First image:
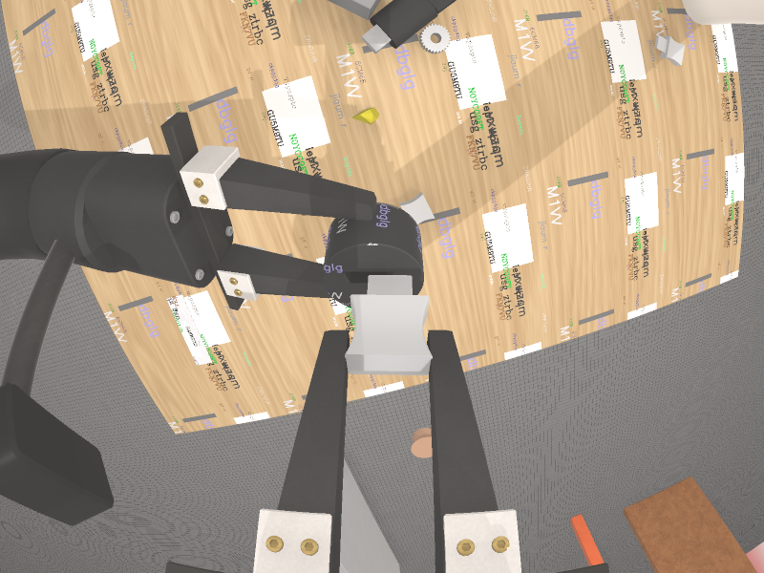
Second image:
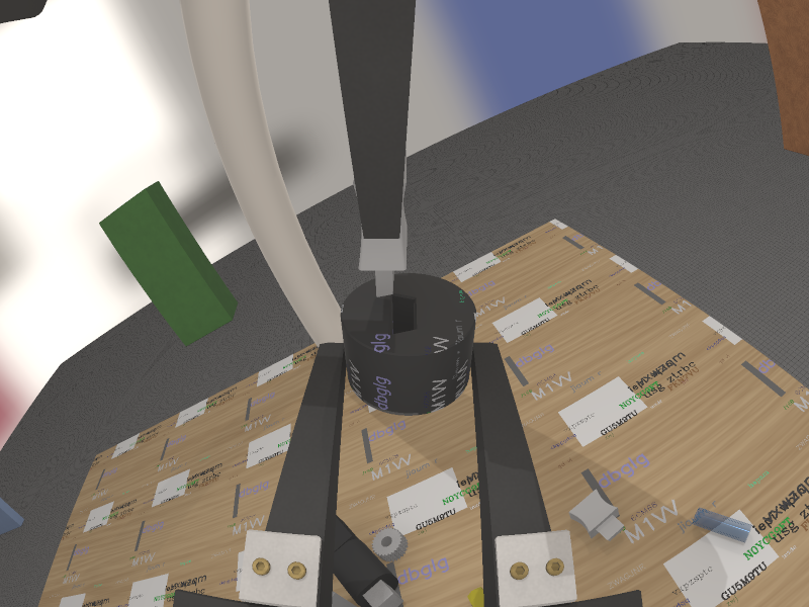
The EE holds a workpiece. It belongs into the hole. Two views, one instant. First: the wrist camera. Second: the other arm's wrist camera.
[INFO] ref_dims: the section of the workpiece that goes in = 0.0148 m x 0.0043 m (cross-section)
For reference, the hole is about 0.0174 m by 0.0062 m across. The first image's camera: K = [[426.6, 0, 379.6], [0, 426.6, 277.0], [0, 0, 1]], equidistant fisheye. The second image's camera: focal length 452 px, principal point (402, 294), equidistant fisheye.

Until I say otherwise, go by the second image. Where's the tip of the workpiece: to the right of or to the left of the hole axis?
left
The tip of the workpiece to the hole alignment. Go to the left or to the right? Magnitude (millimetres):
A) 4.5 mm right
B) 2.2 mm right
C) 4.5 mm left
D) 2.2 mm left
A
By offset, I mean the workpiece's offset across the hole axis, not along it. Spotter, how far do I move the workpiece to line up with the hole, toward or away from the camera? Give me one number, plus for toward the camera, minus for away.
+8.0 mm
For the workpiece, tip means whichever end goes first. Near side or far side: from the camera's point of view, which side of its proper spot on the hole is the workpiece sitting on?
Far side
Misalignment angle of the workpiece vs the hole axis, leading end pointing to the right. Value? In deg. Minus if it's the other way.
0
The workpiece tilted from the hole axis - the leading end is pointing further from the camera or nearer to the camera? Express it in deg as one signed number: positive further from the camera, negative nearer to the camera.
+1
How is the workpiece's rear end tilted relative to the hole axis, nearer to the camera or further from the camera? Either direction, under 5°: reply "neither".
neither
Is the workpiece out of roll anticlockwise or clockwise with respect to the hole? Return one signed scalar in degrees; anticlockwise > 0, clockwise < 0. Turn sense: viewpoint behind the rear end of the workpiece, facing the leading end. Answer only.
0
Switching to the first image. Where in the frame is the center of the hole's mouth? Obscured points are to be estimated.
(368, 278)
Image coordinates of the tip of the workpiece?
(390, 279)
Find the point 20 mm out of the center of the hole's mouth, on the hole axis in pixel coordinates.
(366, 323)
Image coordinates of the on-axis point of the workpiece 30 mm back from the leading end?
(388, 353)
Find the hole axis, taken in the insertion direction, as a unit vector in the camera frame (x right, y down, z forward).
[0.01, -0.74, 0.67]
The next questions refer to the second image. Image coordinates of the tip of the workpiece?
(385, 282)
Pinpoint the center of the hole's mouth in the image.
(403, 312)
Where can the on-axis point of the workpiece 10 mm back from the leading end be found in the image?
(384, 251)
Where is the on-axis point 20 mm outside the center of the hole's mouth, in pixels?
(402, 247)
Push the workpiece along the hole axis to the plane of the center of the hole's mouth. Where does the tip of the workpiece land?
(386, 295)
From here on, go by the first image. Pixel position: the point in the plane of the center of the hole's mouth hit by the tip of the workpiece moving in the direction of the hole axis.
(390, 269)
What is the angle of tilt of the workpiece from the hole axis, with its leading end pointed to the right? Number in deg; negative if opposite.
+1
